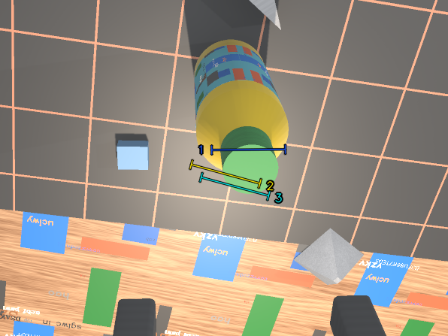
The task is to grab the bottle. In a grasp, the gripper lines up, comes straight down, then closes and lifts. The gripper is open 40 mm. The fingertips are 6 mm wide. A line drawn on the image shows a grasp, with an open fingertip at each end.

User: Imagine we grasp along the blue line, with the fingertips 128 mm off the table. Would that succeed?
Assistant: Yes
